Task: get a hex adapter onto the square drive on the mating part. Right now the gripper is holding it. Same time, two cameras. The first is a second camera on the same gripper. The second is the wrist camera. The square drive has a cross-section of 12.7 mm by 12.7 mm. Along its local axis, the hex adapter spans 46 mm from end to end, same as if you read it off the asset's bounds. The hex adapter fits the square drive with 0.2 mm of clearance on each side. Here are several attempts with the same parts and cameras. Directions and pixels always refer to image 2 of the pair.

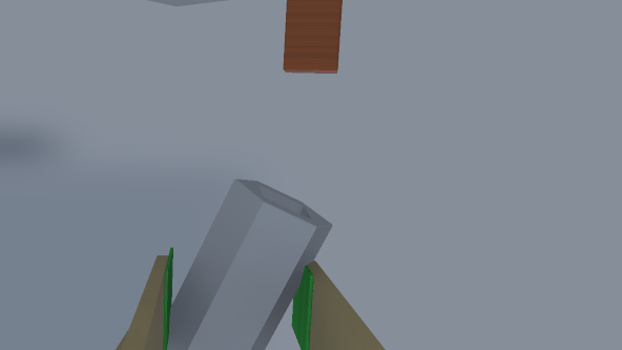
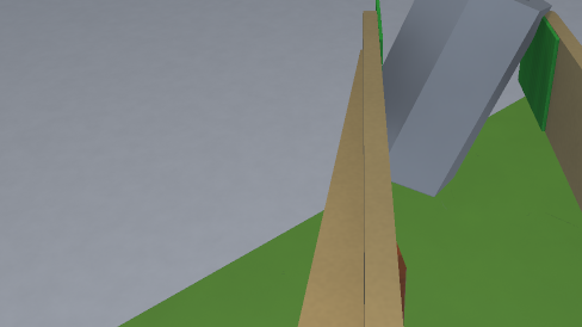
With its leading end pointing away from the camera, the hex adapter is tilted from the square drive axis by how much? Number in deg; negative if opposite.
-6

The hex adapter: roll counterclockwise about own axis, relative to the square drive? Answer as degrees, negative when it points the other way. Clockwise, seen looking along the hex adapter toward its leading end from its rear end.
-12

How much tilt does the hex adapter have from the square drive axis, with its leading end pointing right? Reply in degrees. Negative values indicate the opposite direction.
-23

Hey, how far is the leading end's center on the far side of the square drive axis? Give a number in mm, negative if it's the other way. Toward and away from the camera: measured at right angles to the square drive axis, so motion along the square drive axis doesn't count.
-1.8

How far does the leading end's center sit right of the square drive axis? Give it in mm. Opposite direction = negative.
5.1
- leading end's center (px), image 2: (400, 158)

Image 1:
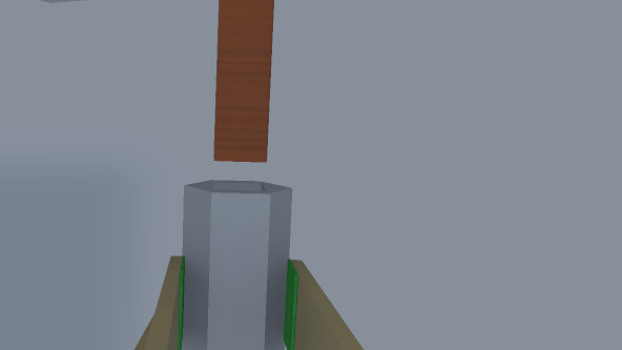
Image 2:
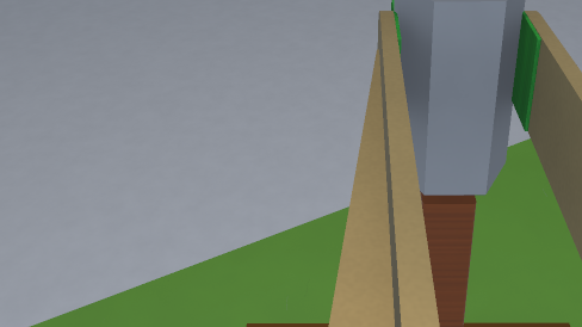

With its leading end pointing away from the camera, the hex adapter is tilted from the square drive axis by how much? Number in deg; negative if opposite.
0

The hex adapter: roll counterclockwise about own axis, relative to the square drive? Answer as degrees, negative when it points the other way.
0

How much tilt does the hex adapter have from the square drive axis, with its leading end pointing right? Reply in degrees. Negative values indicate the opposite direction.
0

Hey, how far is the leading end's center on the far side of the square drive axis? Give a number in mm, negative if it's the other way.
0.1

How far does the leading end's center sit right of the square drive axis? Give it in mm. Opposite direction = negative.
0.0
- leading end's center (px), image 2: (448, 163)

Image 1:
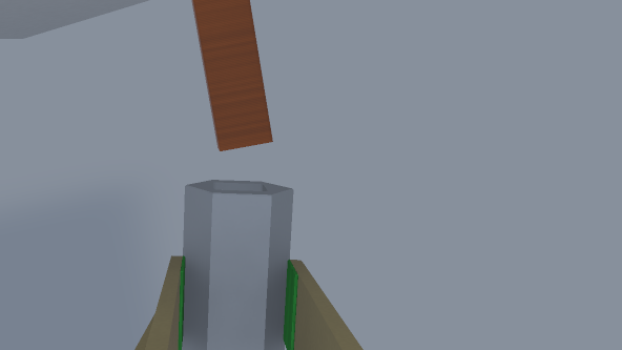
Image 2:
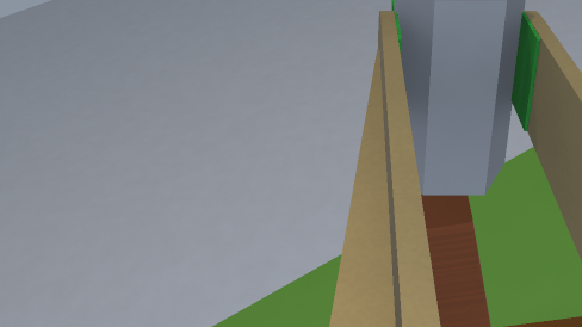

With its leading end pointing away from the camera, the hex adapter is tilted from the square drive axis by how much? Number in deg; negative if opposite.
0

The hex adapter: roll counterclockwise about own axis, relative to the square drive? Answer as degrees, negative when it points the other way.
1

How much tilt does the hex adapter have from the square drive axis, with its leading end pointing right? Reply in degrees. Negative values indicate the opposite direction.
-12

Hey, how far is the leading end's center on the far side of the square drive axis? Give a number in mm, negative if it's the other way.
3.1

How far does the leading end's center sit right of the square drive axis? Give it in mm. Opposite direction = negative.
2.8
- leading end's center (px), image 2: (447, 164)

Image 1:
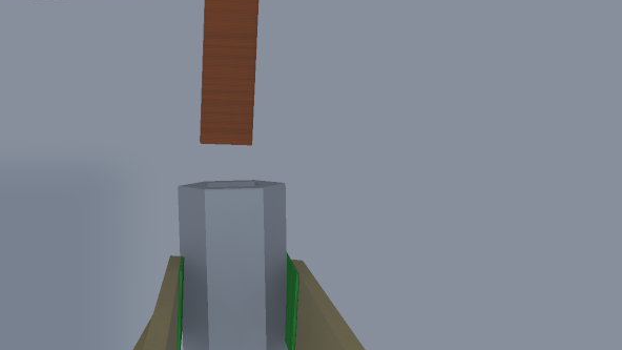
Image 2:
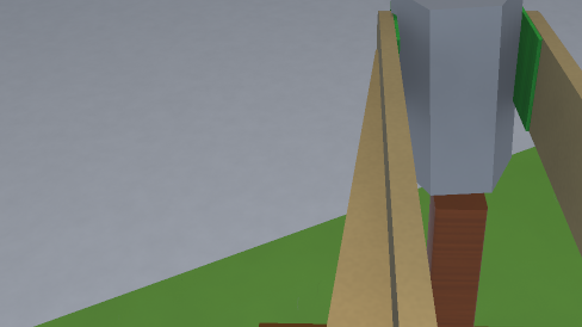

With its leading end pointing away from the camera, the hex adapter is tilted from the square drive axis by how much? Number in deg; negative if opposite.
4

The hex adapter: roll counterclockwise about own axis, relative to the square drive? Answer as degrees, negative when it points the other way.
1

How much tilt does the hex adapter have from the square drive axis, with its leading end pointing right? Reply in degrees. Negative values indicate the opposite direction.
3

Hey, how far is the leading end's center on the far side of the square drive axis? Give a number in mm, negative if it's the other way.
-1.5

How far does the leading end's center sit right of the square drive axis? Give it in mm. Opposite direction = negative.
-1.8
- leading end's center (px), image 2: (454, 161)
